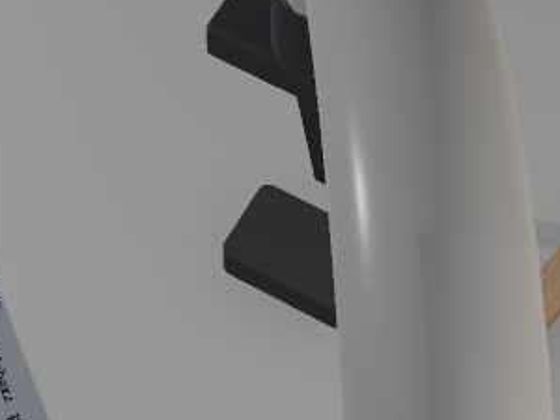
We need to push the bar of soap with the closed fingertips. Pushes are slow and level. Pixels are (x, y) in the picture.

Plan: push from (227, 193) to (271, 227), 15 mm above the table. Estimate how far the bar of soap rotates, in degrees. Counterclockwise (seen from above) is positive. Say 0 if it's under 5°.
0
